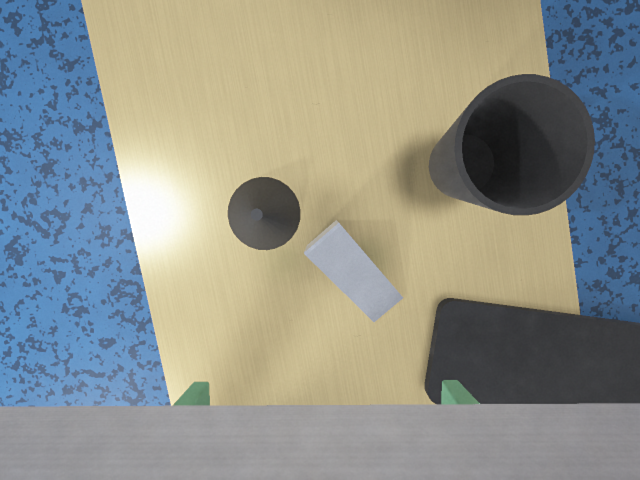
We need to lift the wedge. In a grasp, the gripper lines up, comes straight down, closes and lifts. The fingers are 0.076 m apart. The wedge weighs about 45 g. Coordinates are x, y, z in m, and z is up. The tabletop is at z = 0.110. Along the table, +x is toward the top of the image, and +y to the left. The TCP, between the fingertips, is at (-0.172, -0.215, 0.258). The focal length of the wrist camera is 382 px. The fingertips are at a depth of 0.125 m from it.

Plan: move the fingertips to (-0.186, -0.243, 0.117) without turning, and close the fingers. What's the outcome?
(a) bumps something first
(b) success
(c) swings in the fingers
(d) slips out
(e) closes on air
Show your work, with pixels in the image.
Open fingertips: (310, 318) and (419, 317)
Their height above the table: 0.007 m
Way in: clear.
The fingers overlap it by 0.004 m from their tips.
They meet a corner or a slope.
That's too steep for friction to hold.
Answer: d
